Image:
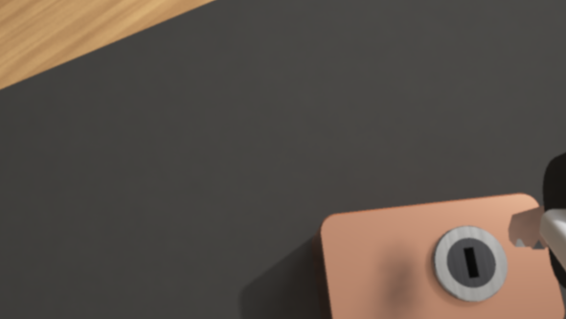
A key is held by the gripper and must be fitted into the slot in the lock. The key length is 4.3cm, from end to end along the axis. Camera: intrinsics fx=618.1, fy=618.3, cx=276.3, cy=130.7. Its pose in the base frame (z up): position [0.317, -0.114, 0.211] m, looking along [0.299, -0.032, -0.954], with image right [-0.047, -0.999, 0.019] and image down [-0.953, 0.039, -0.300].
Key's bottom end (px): [514, 234]
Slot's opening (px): [471, 262]
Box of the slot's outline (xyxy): [462, 246, 479, 278]
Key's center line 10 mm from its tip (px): [533, 230]
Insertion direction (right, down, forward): [-0.02, 0.30, 0.95]
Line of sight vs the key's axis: 22°
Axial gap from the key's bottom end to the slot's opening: 4.21 cm
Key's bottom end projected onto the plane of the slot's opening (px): [456, 255]
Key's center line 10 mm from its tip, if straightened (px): [533, 227]
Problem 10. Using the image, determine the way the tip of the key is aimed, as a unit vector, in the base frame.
[0.06, 0.00, -1.00]
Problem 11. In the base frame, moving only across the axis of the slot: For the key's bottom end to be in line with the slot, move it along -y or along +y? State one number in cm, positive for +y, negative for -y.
-0.38
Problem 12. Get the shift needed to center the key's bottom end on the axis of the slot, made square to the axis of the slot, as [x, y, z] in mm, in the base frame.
[-2.1, -3.8, 0.0]
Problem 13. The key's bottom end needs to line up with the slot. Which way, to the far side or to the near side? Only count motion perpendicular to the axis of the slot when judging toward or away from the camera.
Far side
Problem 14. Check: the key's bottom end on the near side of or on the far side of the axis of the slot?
Near side
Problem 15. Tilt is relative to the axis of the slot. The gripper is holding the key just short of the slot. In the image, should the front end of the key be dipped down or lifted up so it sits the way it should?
down
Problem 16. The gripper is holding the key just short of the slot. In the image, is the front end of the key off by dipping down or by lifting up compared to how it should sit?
up
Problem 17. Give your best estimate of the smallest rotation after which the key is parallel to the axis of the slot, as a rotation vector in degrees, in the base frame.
[0, 3, 0]
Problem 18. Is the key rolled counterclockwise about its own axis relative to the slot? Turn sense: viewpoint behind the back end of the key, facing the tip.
No
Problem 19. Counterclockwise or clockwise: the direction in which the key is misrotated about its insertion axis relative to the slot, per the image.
clockwise
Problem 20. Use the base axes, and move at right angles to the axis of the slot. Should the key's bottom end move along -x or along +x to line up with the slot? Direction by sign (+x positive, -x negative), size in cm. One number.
-0.21
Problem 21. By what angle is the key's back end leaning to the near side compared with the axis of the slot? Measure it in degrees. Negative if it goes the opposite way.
1
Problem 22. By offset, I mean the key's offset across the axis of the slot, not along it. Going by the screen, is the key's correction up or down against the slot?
The correction is down on the screen.
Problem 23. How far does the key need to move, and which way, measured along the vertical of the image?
3.1 mm toward the bottom
